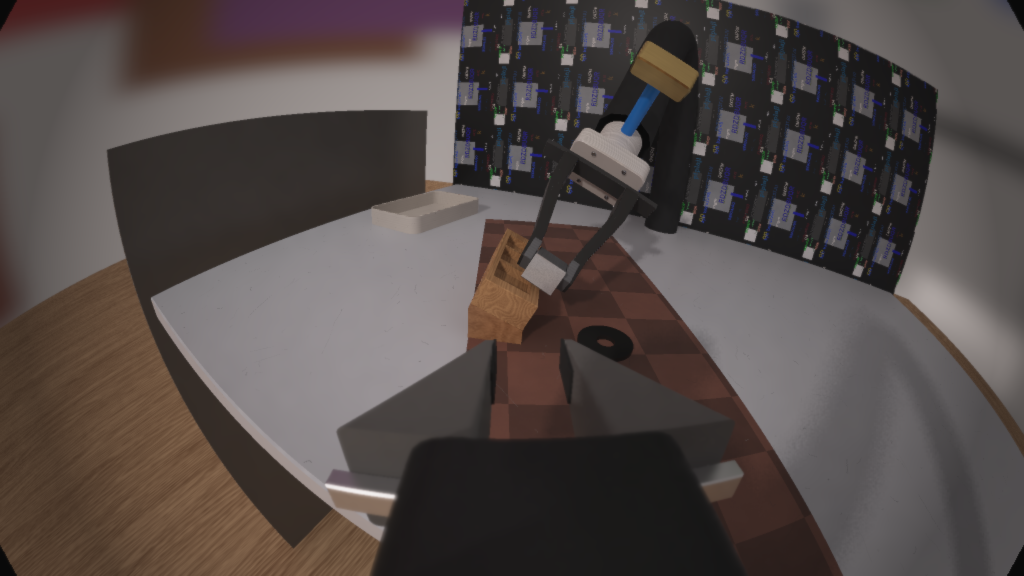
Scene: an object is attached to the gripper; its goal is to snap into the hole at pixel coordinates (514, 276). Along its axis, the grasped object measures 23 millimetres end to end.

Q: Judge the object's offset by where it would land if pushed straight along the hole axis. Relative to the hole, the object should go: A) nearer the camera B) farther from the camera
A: A
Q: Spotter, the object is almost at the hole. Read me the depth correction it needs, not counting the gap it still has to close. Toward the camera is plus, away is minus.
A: +7.6 mm
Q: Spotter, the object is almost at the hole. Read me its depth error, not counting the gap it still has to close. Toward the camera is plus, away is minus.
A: -7.6 mm
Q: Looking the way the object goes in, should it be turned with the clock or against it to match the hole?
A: Against it
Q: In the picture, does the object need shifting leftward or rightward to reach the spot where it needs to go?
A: It needs shifting leftward.
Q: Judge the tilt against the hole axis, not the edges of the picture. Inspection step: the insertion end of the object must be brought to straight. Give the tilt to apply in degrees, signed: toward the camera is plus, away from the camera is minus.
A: -4°
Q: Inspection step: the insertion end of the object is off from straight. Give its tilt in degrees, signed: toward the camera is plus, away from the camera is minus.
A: 4°
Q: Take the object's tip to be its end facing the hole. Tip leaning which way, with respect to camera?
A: Toward the camera.
